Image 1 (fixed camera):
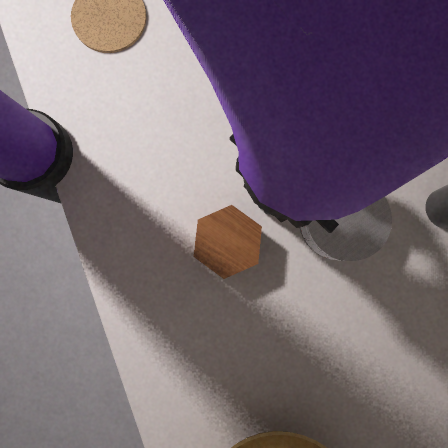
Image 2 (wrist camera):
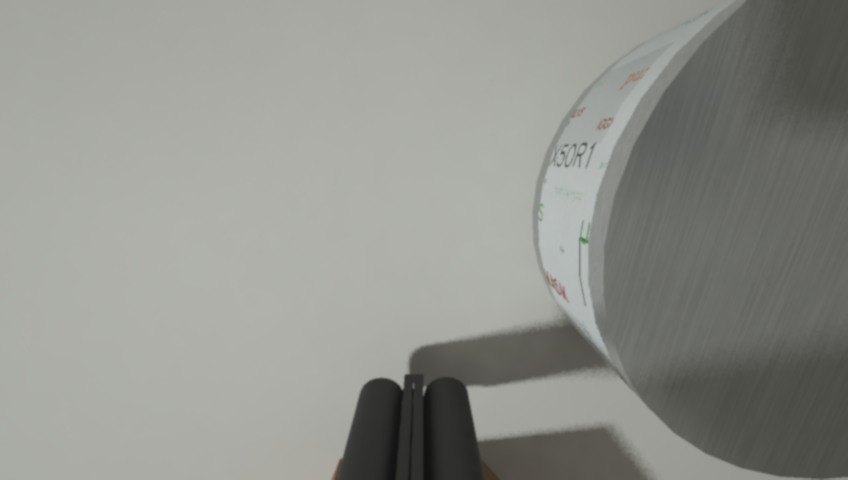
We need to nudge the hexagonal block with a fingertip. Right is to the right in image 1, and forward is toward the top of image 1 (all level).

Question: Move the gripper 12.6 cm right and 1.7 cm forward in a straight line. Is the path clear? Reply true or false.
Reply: false
